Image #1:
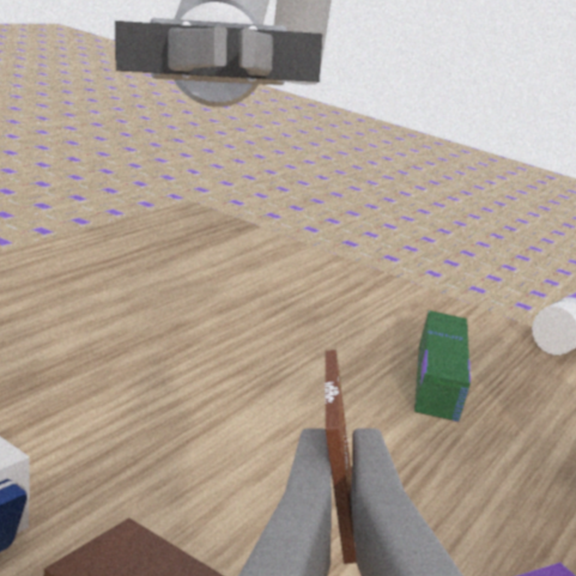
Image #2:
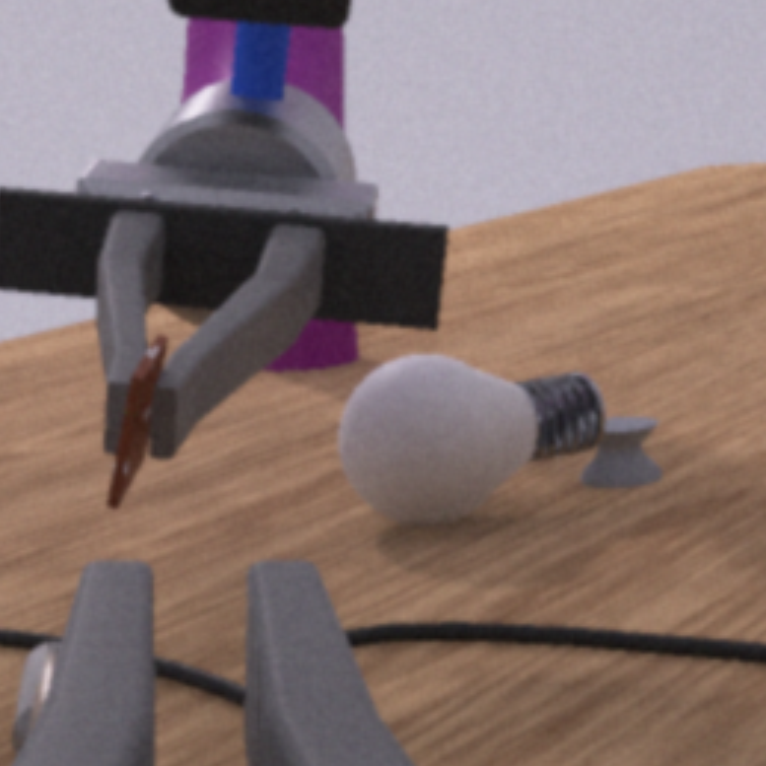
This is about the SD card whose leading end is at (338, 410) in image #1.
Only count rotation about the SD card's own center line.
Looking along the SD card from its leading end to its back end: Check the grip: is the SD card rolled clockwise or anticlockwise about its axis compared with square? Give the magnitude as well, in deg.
clockwise, 7°
